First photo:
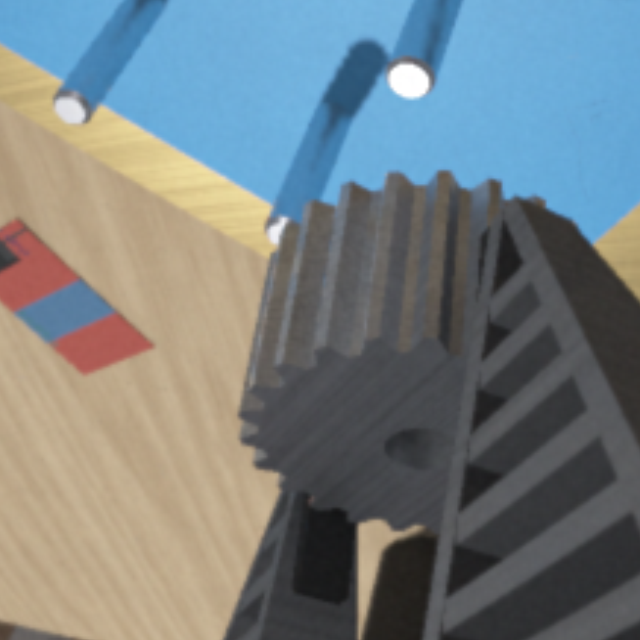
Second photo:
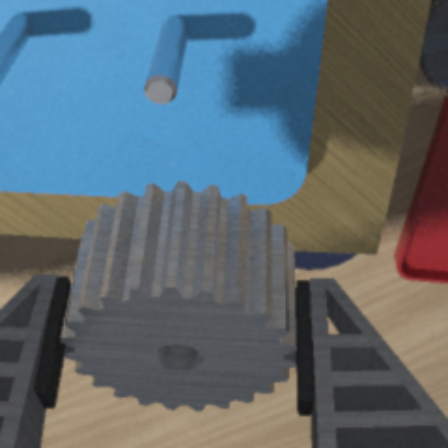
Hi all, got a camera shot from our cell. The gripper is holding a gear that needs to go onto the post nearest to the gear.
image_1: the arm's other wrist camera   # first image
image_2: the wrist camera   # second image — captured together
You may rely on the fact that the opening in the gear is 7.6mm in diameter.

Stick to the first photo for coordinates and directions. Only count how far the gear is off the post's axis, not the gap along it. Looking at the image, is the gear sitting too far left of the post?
No

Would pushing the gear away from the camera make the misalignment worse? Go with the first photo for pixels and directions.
No

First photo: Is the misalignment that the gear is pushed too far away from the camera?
No

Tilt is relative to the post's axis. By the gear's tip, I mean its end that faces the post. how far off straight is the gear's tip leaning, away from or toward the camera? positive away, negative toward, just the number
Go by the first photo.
-2.1°

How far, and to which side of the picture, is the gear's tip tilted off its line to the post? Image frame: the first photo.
7.8° to the left

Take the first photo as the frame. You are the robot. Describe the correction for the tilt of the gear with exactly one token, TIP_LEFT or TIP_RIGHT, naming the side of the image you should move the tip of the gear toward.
TIP_RIGHT
